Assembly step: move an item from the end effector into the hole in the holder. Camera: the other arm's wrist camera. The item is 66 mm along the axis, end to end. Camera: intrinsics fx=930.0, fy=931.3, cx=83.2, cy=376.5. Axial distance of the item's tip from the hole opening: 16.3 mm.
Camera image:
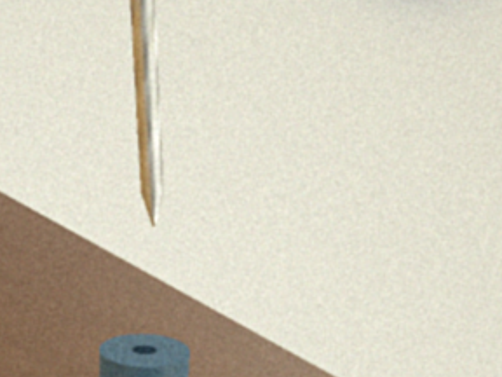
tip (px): (154, 226)
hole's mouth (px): (144, 349)
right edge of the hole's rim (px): (157, 350)
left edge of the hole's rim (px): (131, 349)
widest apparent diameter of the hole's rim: 26 px
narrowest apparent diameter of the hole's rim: 9 px
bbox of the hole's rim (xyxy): [131, 345, 157, 354]
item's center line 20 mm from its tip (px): (145, 65)
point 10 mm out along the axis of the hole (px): (147, 278)
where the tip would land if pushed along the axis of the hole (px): (149, 343)
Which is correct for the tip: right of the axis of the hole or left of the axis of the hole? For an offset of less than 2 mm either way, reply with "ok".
ok
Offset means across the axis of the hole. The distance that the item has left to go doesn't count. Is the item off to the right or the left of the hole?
It's off to the right.
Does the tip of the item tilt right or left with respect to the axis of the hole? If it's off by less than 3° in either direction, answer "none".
right
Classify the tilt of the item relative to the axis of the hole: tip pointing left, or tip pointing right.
right
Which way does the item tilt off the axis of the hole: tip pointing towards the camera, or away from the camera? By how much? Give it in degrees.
towards, 1°
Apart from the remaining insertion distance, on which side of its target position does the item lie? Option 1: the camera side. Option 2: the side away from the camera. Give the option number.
2
